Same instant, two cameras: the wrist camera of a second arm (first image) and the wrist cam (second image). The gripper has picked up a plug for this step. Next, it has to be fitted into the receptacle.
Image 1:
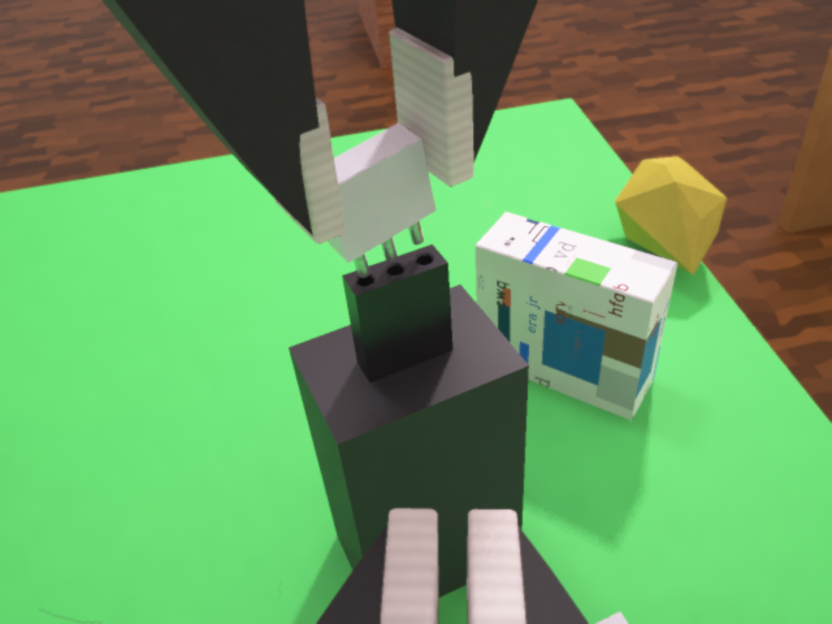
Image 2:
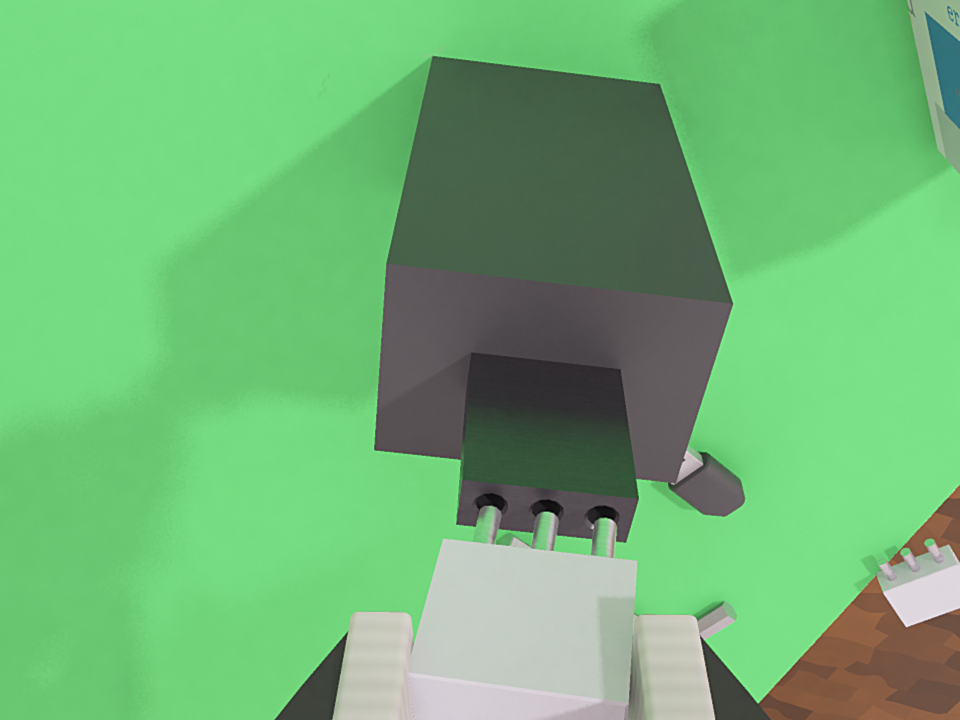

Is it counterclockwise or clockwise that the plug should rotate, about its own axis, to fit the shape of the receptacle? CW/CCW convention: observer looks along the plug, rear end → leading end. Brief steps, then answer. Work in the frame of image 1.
Across its leading end, its midline runs from [359, 275] to [422, 237]
Matched to the receptacle, that would run from [356, 272] to [425, 240]
So it's rolled about 8° counterclockwise
=> Clockwise
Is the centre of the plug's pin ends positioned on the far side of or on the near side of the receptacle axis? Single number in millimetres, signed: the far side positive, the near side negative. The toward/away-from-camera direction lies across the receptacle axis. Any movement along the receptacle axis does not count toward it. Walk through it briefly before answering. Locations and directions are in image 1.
Image 1: leading end at [391, 256], receptacle at [395, 269]
Image 2: leading end at [547, 520], receptacle at [546, 512]
Let g be the gap along the axis, d the offset away from image 1's camera, and s the offset to the right in image 1
s ≈ -0.6 mm
In image 1 it looks 3.2 mm out along the axis: 0.78 g + 0.63 d = 3.2
In image 2 it looks 1.1 mm out along the axis: 0.7 g - 0.61 d + 0.36 s = 1.1
Solving: g = 3.0 mm, d = 1.3 mm
=> 1.3
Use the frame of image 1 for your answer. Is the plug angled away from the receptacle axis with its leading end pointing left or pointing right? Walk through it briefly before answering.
Leading end at [391, 256]
30 mm back along its center line: [363, 157]
If it were straight, that would be at [378, 148]
The difference has a component of 16.3 px left
At about 4.6 px/mm, that's 16.3 / 4.6 = 3.5 mm
Its rear end leans asin(3.5 / 30) = 7° that way, so its leading end points right
=> Right
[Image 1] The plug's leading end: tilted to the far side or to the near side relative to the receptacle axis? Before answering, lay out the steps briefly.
If it were straight, the plug would be seen about 52° from end-on
It's seen about 48° from end-on
Its rear end leans 52 - 48 = 4° to the near side, so its leading end points to the far side
=> Far side
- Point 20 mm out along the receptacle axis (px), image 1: [387, 201]
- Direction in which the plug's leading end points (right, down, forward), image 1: [0.18, 0.66, 0.73]
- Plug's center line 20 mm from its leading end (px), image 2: [527, 638]
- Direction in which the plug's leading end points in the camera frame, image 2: [0.18, -0.60, 0.78]
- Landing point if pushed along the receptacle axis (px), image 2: [546, 504]
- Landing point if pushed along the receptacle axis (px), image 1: [392, 266]
